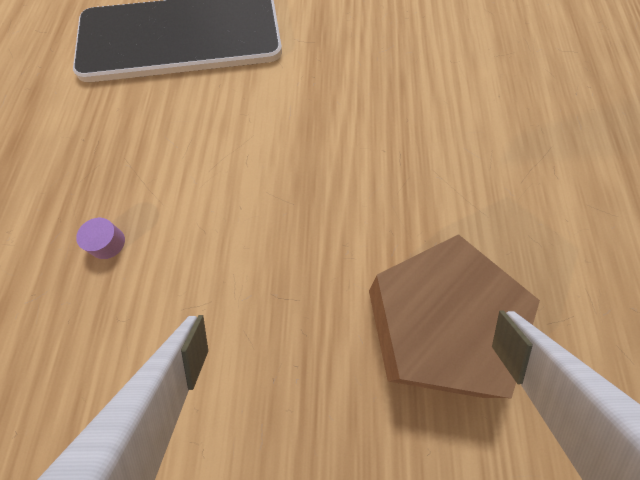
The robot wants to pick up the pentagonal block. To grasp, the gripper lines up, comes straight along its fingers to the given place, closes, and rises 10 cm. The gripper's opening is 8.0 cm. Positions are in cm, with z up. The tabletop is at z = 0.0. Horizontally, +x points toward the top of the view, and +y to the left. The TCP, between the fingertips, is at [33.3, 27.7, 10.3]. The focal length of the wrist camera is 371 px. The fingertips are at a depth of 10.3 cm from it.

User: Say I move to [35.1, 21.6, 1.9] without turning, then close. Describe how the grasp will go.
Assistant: It's held firmly, and lifts cleanly.

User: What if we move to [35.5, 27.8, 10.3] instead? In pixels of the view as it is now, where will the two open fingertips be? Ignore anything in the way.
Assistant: [209, 260] and [477, 257]

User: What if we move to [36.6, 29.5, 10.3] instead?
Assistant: [159, 224] and [417, 222]
